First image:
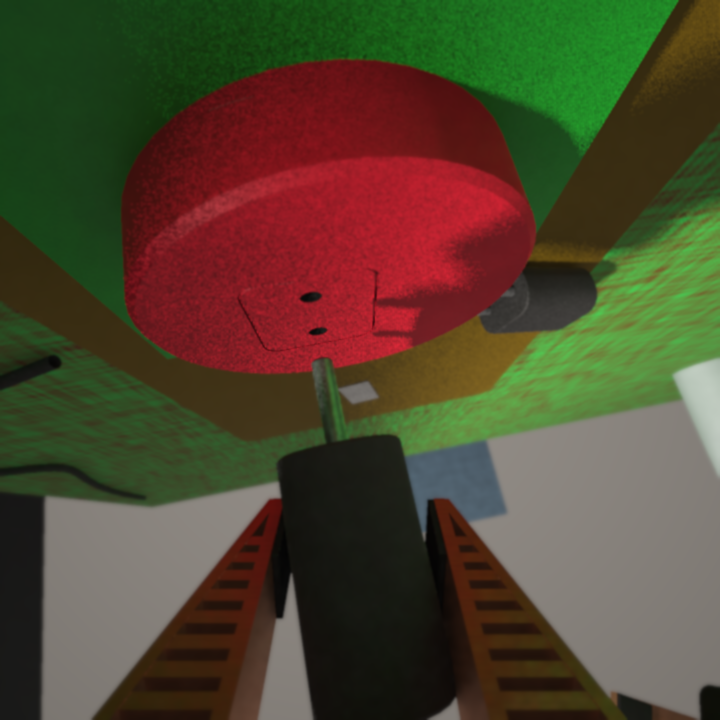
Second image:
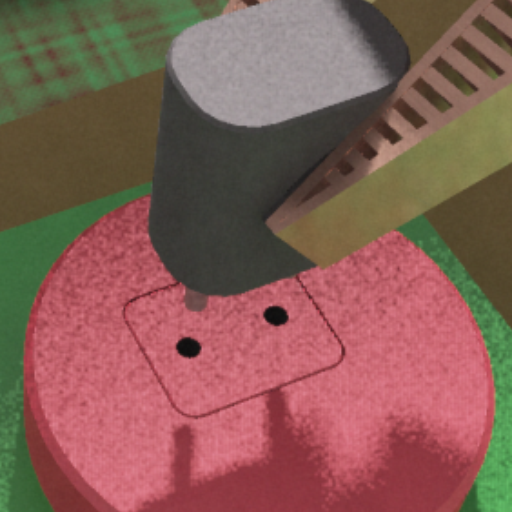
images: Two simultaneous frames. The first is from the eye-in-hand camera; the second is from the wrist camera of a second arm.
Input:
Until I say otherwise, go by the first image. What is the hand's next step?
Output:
It's lined up and straight, so guide it straight in.
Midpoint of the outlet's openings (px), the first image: (314, 315)
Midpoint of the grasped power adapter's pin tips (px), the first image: (324, 373)
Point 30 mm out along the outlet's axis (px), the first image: (338, 442)
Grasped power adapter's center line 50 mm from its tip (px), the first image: (371, 623)
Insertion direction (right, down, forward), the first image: [-0.20, -0.92, 0.33]
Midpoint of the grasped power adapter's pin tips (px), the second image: (241, 287)
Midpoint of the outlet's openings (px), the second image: (232, 331)
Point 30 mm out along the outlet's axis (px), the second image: (251, 237)
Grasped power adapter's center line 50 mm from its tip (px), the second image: (278, 103)
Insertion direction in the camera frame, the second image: [0.01, 0.64, 0.77]
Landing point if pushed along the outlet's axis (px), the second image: (232, 330)
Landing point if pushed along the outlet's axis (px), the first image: (313, 315)
